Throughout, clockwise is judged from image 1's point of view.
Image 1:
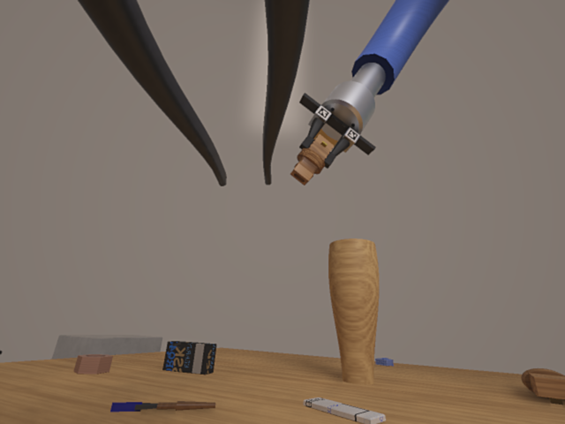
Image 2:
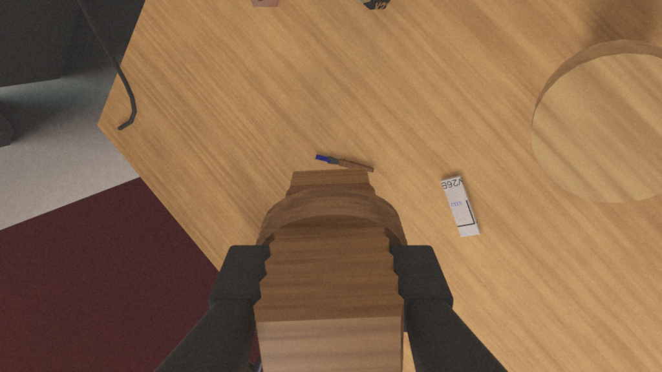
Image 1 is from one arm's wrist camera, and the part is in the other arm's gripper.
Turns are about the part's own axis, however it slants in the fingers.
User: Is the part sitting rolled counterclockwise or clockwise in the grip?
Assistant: Clockwise

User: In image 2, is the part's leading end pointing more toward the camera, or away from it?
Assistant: Away
